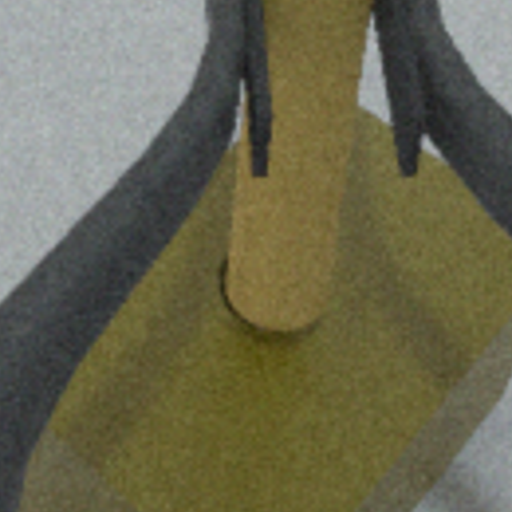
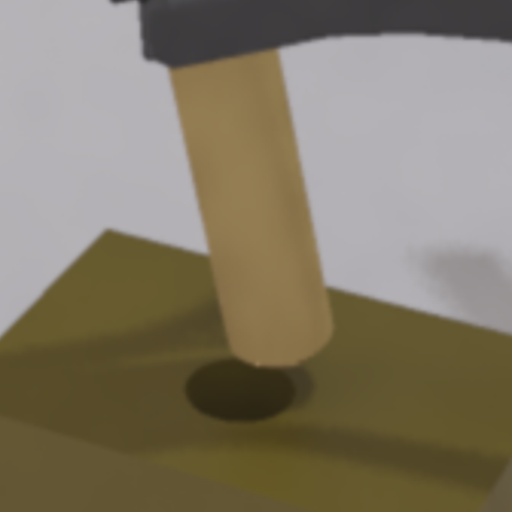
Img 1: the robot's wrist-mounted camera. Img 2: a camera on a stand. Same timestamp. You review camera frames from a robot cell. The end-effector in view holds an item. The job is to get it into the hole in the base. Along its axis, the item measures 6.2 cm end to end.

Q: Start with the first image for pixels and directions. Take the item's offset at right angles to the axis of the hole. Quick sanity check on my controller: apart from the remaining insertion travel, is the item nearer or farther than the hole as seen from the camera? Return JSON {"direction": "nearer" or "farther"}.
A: {"direction": "nearer"}

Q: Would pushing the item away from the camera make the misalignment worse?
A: No

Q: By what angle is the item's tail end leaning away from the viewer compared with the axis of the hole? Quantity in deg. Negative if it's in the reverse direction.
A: 11.1

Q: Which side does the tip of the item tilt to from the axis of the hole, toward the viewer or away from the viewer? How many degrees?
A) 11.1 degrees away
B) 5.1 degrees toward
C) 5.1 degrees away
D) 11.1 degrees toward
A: D

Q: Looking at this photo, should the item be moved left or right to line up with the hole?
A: It should be moved left.

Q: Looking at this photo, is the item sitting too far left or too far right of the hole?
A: It's sitting too far right.
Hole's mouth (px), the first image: x=268, y=282
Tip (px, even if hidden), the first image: x=275, y=299
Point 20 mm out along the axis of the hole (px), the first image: x=283, y=187
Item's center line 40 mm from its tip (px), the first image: x=309, y=22
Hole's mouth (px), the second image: x=240, y=389
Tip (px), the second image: x=283, y=345
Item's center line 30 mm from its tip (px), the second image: x=233, y=110
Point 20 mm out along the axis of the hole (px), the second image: x=242, y=231
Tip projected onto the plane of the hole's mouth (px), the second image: x=282, y=382
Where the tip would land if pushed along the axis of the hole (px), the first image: x=272, y=320
